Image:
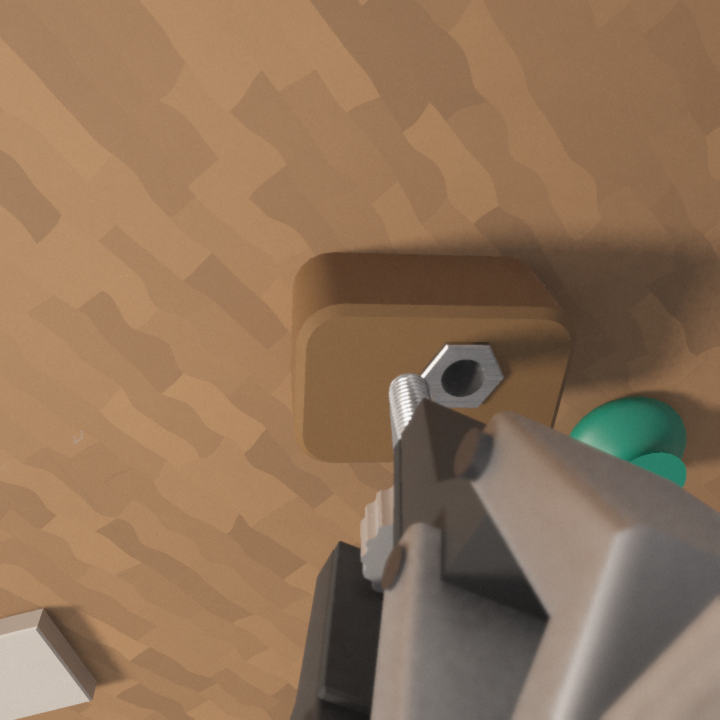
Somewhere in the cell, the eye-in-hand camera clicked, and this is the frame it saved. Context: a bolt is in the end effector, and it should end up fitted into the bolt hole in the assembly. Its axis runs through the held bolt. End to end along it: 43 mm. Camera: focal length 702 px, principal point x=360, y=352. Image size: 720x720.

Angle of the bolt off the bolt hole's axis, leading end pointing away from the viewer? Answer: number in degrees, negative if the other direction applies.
2.6

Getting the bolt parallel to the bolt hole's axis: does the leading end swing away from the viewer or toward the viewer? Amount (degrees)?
2.6 degrees toward

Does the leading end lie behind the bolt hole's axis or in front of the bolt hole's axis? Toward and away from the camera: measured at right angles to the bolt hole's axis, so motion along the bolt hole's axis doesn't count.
in front

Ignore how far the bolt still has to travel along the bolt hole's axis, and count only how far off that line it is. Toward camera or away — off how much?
8.4 mm toward the camera.

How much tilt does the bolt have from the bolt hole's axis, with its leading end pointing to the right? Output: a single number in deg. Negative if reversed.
5.5

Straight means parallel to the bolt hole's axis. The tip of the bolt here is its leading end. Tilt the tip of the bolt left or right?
Left
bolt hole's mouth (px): x=463, y=378
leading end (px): x=409, y=389
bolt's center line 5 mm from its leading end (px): x=410, y=404
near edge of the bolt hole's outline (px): x=457, y=361
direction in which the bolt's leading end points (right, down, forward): [-0.01, -0.51, 0.86]
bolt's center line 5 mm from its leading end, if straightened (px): x=413, y=404
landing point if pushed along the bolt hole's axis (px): x=401, y=365
